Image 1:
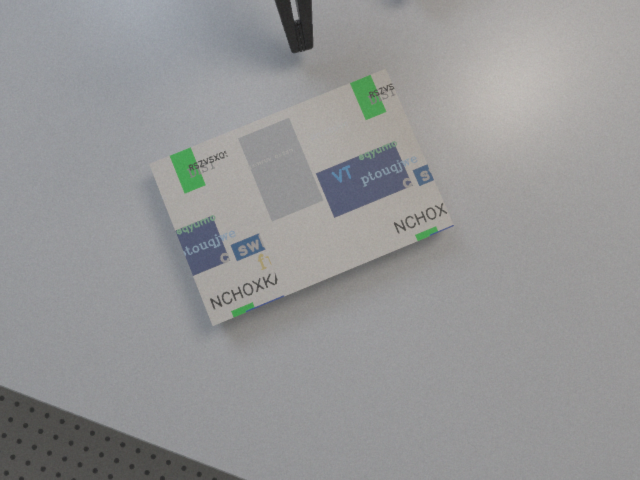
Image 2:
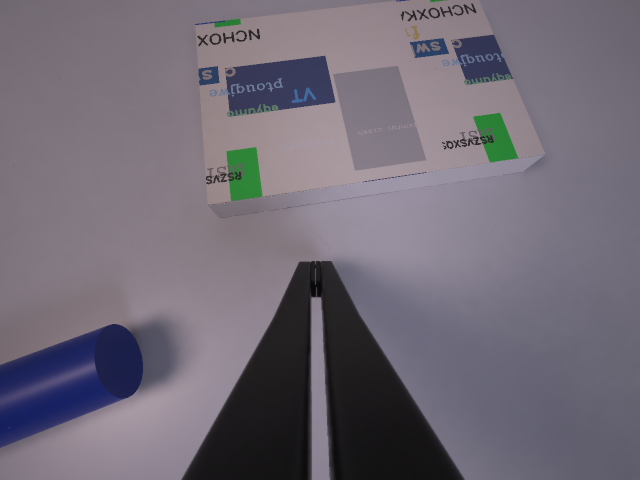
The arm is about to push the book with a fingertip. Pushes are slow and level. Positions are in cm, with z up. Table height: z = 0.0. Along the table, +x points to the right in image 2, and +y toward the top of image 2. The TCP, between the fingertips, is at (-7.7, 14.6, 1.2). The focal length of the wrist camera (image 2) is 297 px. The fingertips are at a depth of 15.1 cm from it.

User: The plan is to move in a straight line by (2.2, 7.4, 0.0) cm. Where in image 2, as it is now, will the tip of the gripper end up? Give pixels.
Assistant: (354, 142)

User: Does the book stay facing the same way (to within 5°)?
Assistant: Yes.

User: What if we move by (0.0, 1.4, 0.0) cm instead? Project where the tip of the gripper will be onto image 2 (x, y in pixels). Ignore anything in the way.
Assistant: (315, 241)

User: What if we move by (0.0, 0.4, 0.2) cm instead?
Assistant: (315, 259)
